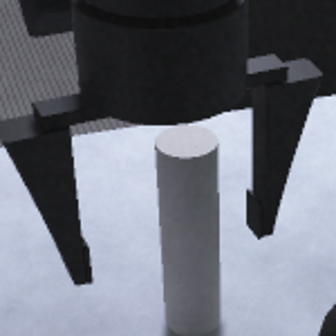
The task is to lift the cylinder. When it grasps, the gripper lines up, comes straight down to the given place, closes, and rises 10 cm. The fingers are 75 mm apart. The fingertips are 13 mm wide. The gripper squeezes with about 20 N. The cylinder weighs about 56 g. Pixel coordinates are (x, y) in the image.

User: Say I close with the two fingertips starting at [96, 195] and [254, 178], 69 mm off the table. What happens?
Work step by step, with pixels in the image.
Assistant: Way in: clear.
The fingers overlap it by 33 mm from their tips.
They only catch its edge, so the first finger pushes it aside.
Answer: A finger catches its edge, and pushes it aside.
